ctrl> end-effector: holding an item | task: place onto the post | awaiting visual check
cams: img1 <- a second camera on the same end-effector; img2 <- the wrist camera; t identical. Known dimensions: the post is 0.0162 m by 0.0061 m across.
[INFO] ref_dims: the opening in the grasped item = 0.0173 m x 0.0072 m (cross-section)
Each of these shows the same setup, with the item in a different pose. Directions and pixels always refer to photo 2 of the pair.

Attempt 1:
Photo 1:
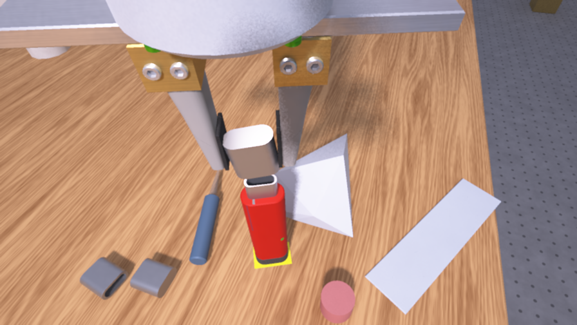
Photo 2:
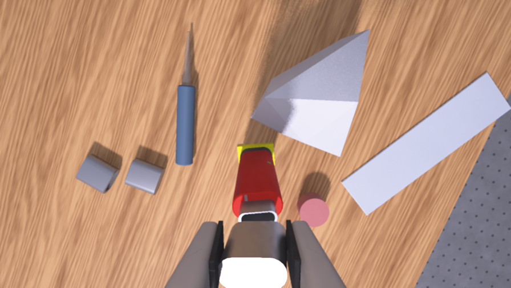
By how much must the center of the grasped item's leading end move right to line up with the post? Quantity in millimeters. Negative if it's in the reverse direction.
0.0
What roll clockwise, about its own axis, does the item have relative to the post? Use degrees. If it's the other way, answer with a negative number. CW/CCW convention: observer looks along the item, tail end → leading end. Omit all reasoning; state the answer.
+1
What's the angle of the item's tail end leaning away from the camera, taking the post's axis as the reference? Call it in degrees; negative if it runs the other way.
+1
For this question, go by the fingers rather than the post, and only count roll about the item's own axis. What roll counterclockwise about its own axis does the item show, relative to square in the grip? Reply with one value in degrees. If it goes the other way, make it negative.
+3
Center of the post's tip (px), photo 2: [258, 218]
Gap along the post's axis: 11.1 mm

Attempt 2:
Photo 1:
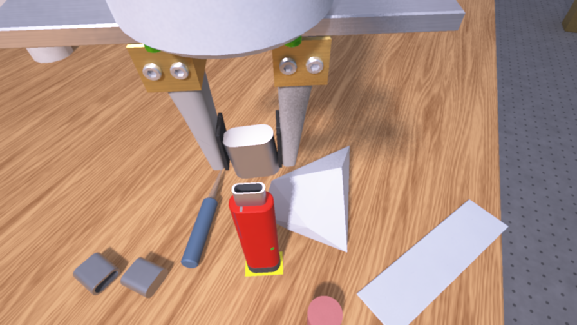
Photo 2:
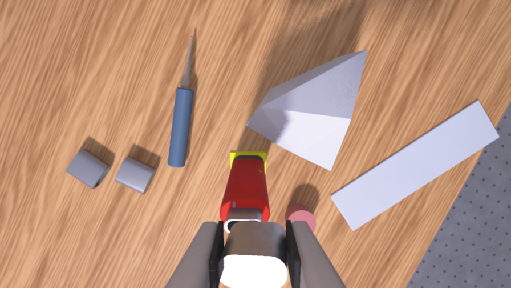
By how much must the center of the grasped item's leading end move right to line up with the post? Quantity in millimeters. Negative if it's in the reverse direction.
-5.7
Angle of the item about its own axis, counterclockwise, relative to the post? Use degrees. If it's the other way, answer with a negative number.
0
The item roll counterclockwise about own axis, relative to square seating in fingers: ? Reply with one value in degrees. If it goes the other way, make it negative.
0
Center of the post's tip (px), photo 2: [243, 226]
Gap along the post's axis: 11.9 mm

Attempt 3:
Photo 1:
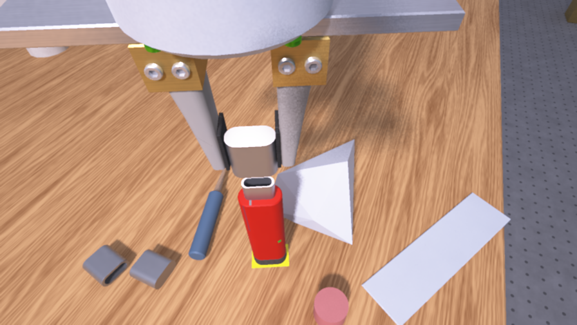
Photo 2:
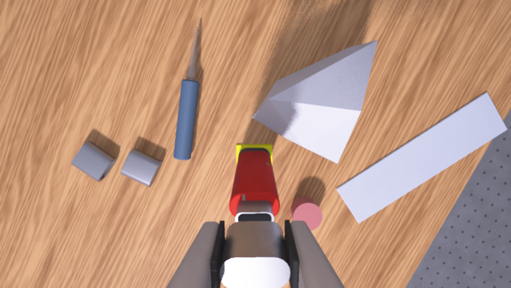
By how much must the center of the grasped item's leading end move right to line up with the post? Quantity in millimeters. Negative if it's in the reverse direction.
0.0
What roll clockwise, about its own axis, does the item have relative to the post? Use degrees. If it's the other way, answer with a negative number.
0
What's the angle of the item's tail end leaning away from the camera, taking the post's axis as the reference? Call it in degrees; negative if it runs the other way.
0
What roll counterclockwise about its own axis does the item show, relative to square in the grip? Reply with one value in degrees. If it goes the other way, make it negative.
0
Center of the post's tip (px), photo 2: [254, 219]
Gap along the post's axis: 11.8 mm

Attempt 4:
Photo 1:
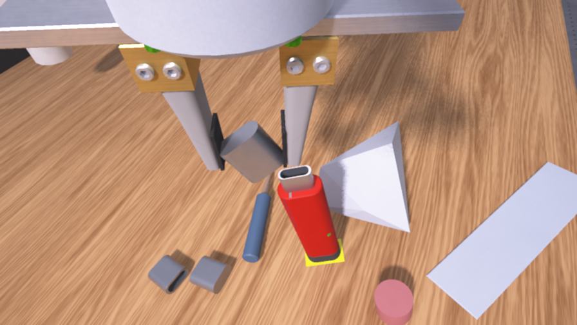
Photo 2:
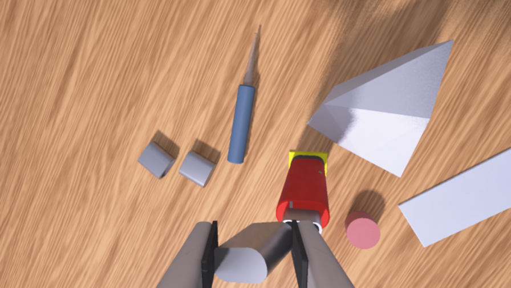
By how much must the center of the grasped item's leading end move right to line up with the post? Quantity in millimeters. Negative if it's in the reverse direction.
+10.9
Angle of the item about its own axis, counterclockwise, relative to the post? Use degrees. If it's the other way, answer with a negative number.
+16
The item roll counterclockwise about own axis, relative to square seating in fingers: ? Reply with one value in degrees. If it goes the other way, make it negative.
+15
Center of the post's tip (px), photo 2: [300, 228]
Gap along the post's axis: 7.8 mm
